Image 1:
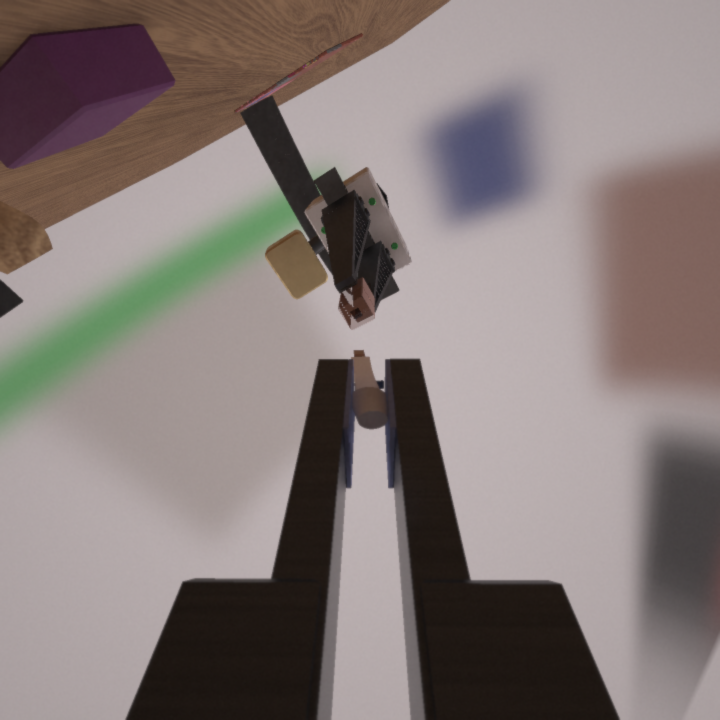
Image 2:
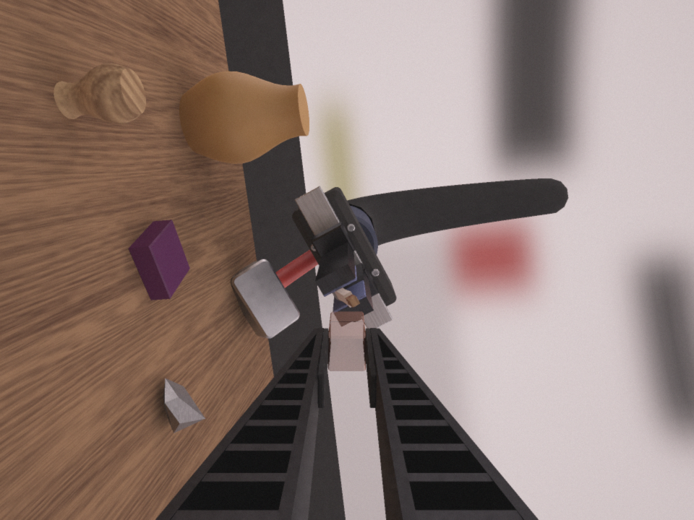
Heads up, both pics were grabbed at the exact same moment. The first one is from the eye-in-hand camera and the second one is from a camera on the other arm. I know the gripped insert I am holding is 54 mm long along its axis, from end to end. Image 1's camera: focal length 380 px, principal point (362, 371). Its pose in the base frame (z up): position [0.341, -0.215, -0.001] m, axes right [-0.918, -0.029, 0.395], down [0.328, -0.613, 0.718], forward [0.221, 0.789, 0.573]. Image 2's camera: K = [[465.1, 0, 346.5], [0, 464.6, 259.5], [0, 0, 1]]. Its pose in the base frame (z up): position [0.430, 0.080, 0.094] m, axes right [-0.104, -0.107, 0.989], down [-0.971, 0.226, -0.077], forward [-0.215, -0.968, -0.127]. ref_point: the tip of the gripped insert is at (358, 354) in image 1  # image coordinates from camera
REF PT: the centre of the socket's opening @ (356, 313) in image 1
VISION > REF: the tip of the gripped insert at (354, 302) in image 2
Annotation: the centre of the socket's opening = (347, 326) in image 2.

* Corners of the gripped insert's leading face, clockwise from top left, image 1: (353, 349), (363, 349), (363, 359), (353, 359)
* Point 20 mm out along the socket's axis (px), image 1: (355, 335)
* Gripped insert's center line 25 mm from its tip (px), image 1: (363, 377)
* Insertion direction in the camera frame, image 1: [0.01, -0.53, 0.85]
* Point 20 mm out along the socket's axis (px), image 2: (347, 309)
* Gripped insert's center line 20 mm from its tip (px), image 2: (346, 297)
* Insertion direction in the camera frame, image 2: [0.00, 0.22, -0.98]
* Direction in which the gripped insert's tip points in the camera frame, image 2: [0.18, 0.03, -0.98]
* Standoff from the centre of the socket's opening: 29.1 mm
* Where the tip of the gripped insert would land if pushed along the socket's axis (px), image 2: (355, 326)
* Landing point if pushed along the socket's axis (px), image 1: (360, 320)
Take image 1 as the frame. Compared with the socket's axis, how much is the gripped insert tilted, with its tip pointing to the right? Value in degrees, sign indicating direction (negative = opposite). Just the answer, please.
-4
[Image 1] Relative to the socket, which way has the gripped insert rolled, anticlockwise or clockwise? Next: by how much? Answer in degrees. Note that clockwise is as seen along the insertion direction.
Clockwise, 28°
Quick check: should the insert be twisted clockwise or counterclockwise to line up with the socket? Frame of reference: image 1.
counterclockwise
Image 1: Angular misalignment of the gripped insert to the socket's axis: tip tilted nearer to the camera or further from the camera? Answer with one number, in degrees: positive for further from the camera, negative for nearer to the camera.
+14
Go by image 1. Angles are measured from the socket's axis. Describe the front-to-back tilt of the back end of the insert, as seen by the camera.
Leaning toward the camera
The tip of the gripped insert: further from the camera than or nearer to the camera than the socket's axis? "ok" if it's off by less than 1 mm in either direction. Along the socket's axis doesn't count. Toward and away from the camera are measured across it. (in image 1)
Further
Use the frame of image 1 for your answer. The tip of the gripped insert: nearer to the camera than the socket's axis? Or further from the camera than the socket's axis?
Further
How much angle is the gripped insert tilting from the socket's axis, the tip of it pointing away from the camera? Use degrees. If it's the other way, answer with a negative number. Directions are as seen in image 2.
-11
